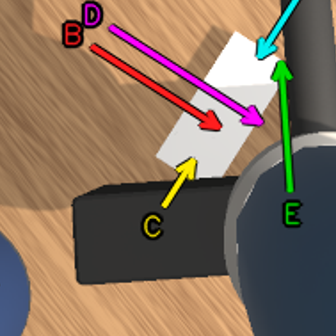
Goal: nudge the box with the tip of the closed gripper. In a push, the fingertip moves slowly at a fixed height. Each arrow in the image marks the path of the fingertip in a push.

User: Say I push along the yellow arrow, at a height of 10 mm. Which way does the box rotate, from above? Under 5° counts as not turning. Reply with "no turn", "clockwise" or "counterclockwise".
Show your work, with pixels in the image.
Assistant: The push goes from (164, 205) to (192, 161).
In the image, it goes mostly up.
The center of mass is at (224, 111).
The push's line passes through the center of mass.
Pushing up, through the center of mass, slides it with almost no turn.
Answer: no turn
